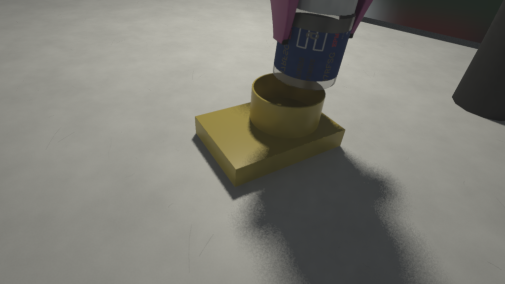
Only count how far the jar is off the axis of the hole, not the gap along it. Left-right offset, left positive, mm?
-12.3 mm
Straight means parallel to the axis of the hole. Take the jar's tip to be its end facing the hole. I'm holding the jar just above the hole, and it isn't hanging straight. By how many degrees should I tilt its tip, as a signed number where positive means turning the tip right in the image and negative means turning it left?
2°
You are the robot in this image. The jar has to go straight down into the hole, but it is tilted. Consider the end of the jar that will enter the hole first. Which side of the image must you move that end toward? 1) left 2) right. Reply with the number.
2
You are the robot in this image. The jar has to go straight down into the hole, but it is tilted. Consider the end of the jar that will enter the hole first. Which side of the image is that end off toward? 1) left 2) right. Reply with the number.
1
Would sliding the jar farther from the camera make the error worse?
Yes
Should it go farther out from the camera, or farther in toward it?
Farther in toward the camera, 15.5 mm.
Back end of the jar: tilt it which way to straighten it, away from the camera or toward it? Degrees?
Toward the camera, 2°
